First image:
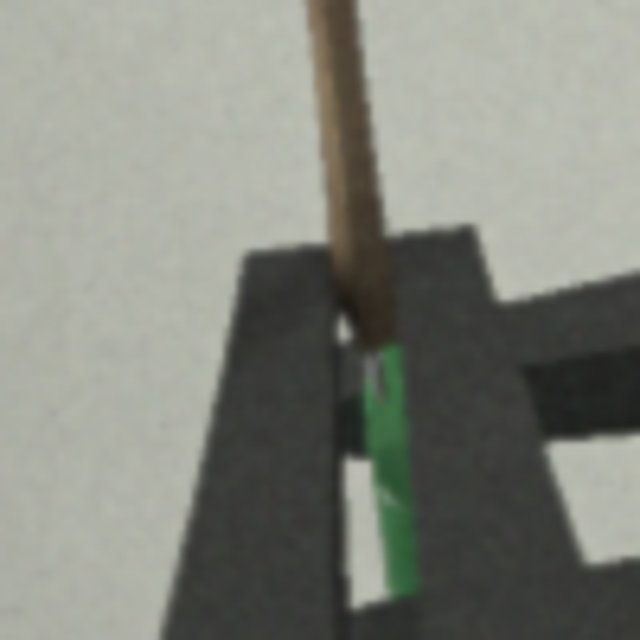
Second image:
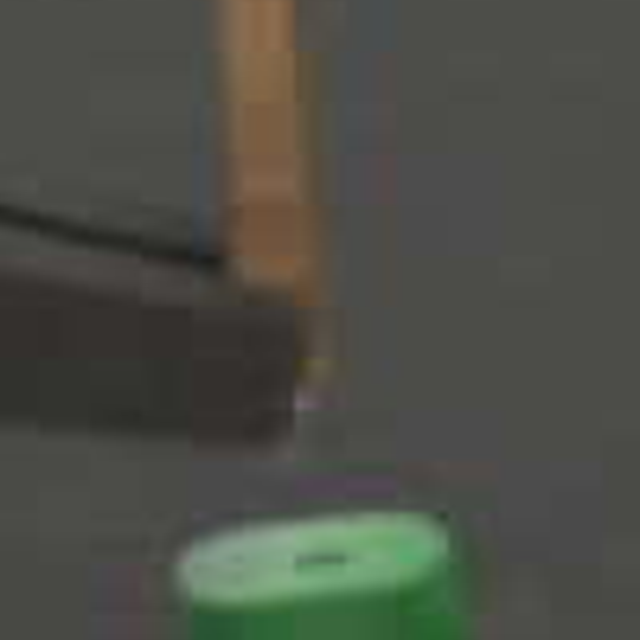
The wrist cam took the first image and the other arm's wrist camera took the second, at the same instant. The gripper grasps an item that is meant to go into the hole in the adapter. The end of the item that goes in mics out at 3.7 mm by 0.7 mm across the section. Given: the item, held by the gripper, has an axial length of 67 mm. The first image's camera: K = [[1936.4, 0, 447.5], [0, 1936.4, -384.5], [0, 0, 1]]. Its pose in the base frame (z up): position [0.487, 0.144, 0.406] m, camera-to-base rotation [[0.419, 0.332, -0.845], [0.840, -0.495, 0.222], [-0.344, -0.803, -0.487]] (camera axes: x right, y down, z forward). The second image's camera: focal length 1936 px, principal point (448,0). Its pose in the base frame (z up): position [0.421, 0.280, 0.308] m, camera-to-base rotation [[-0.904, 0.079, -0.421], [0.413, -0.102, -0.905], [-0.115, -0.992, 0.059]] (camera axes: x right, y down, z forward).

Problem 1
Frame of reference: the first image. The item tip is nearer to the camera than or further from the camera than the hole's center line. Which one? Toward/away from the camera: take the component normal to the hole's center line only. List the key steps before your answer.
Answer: The first image: leading end at (376,388), hole at (439,399)
The second image: leading end at (286,471), hole at (322,559)
Let g be the gap along the axis, d the offset away from the first image's camera, and s the offset to the right in the first image
s ≈ -5.0 mm
In the first image it looks 1.3 mm out along the axis: 0.63 g + 0.77 d + 0.02 s = 1.3
In the second image it looks 6.5 mm out along the axis: 0.88 g - 0.48 s = 6.5
Solving: g = 4.7 mm, d = -2.0 mm
Answer: Nearer
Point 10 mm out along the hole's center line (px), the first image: (431,313)
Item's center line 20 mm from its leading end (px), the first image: (354,199)
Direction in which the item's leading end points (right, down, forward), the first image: [0.07, 0.89, 0.46]
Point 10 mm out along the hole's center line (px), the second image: (309,430)
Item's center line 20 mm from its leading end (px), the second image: (266,212)
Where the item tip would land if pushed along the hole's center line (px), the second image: (292,529)
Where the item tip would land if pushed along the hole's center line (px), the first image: (381,427)
